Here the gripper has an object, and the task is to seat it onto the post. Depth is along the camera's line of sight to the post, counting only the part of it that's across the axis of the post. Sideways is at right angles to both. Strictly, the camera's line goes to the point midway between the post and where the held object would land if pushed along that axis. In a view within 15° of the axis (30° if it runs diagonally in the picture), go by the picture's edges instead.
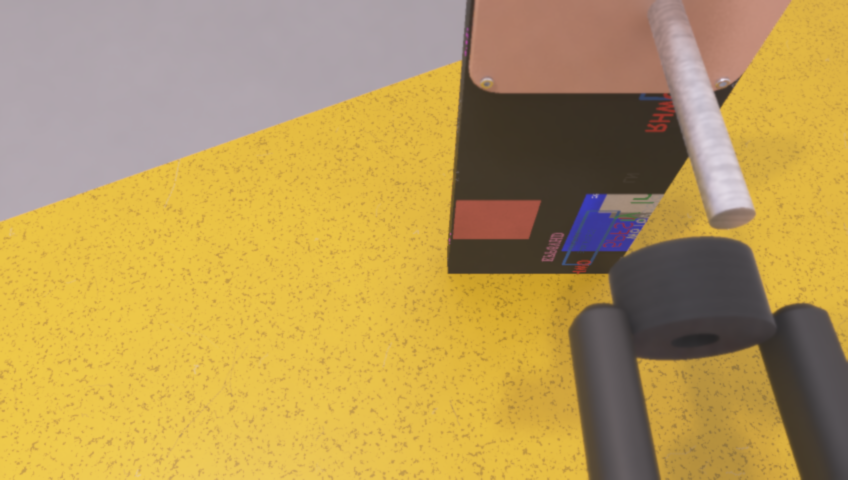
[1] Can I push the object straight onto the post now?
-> No. Shift the object 12.2 mm right and 2.4 mm toward the camera. Then push it straight on.
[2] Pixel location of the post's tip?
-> x=732, y=218
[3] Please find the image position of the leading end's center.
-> x=677, y=266
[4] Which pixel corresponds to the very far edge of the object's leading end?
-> x=686, y=289
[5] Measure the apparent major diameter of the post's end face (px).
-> 48 px
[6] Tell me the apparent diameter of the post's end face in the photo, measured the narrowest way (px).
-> 20 px
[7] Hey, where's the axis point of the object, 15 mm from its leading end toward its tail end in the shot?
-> x=693, y=335
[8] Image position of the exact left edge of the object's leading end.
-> x=609, y=280
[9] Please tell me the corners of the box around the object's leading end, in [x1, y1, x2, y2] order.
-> [608, 235, 752, 292]
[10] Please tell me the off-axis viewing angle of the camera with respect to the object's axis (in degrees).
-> 67 deg
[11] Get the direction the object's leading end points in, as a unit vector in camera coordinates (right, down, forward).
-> [0.00, -0.88, 0.47]
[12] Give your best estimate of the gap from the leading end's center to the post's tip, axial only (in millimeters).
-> 6.8 mm
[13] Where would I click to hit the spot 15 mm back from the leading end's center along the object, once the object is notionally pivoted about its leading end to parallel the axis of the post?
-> x=694, y=334
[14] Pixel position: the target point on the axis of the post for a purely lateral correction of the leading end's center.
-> x=741, y=247
